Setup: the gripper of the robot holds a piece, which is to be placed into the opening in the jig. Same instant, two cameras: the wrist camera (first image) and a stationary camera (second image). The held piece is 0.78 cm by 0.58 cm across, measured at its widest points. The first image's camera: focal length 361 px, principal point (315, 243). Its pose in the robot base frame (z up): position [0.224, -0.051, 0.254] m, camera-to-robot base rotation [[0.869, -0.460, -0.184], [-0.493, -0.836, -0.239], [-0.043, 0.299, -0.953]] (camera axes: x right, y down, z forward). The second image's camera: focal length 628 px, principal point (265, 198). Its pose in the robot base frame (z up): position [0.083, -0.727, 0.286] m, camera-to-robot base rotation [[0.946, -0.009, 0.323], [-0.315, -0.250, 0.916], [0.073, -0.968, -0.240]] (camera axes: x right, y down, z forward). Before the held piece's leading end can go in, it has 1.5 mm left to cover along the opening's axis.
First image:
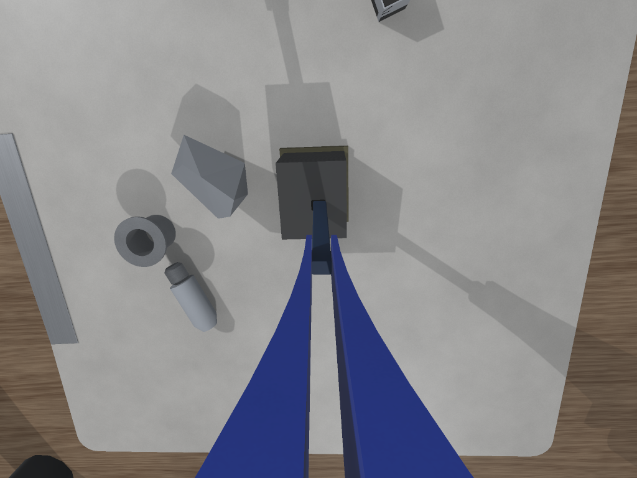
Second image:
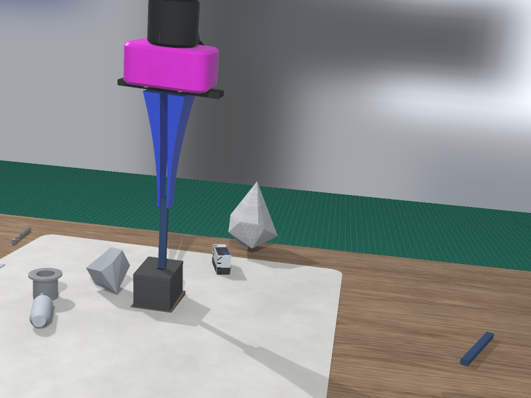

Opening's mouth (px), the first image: (318, 205)
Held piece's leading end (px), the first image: (319, 205)
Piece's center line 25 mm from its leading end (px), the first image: (320, 219)
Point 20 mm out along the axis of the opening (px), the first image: (317, 215)
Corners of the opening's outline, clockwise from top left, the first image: (310, 199), (325, 199), (326, 210), (311, 210)
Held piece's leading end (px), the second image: (162, 267)
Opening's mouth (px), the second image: (161, 268)
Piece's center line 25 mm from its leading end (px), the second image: (162, 246)
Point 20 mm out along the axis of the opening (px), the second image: (161, 251)
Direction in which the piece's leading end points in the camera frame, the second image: [-0.10, 0.94, 0.34]
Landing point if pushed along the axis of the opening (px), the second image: (162, 268)
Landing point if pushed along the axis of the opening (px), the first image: (319, 205)
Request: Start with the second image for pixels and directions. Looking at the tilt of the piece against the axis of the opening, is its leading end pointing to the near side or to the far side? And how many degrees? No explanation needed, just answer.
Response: Far side, 2°
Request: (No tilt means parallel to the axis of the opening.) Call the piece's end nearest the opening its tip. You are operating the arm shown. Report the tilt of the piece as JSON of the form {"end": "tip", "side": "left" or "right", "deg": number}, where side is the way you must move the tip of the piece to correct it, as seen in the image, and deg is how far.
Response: {"end": "tip", "side": "right", "deg": 2}
